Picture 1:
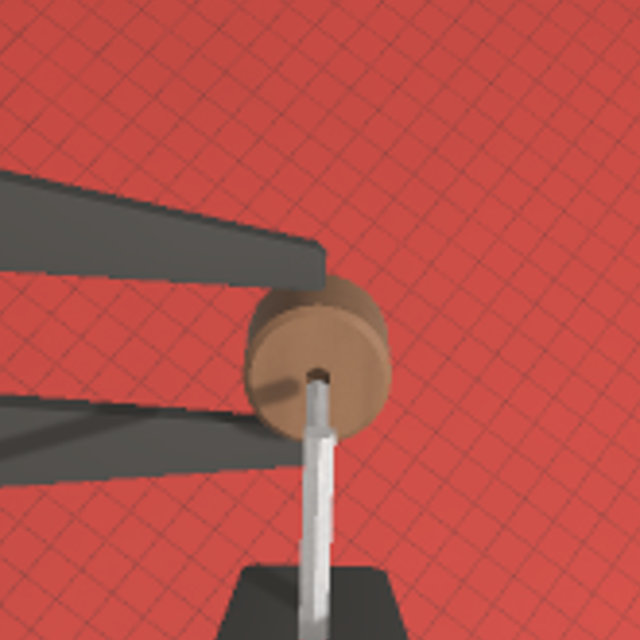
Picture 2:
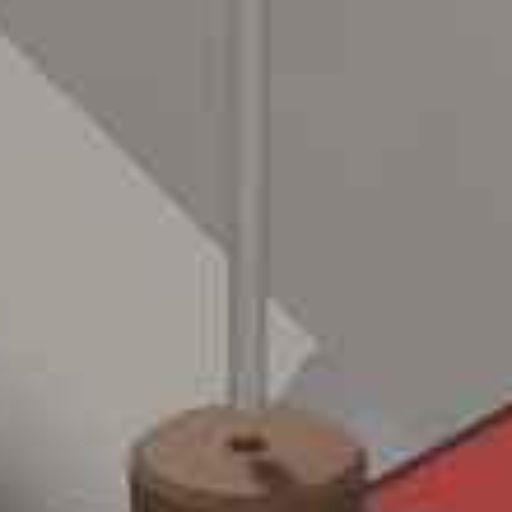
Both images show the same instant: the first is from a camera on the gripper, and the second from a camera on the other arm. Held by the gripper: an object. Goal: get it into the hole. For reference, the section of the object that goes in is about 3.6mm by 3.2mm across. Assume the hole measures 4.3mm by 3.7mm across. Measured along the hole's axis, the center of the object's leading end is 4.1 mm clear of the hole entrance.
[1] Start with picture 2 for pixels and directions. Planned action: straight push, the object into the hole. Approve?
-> Yes. It's lined up and straight, so push it straight in.
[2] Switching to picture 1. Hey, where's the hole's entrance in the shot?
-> (317, 379)
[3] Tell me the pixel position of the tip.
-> (317, 389)
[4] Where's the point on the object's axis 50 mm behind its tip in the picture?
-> (314, 550)
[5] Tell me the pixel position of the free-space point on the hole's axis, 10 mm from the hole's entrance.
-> (317, 405)
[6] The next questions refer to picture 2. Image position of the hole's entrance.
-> (247, 445)
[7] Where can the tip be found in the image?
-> (248, 406)
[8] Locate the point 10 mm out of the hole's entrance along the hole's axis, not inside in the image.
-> (247, 348)
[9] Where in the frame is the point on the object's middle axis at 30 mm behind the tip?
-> (249, 89)
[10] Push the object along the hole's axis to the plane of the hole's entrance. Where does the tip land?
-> (247, 446)
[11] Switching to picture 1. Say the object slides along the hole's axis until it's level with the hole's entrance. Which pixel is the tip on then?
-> (317, 379)
